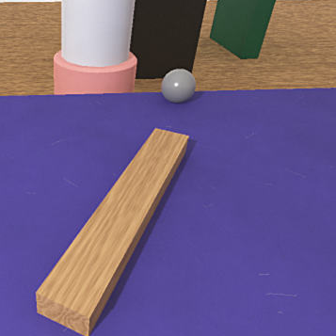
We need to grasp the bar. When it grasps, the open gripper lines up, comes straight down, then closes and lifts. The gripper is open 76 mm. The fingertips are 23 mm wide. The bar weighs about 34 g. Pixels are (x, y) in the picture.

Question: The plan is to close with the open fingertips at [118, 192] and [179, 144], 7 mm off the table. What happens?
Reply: A finger hits the bar on the way in.
